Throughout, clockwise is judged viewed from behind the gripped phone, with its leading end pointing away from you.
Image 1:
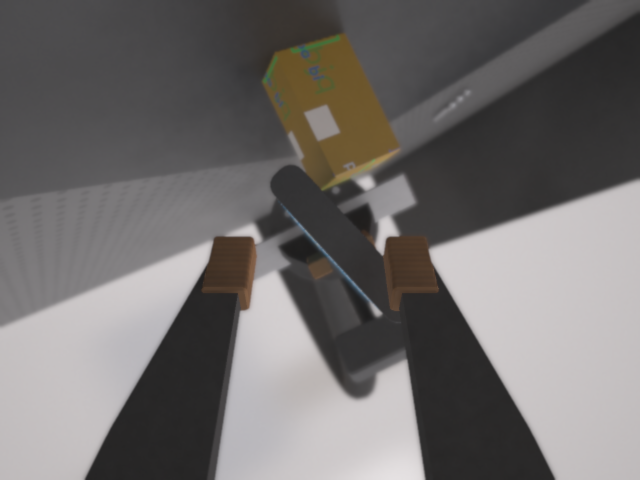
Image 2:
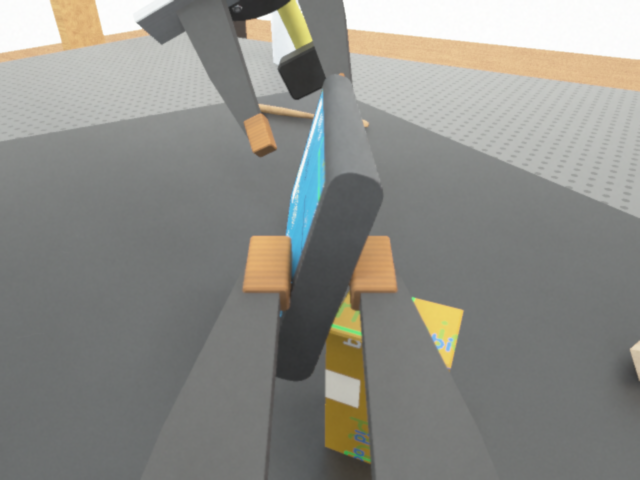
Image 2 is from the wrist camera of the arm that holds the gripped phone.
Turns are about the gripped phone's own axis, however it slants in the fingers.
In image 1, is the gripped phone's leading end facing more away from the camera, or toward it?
toward
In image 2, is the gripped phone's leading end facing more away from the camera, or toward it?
away
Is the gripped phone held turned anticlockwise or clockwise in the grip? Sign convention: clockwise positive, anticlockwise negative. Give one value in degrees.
+17
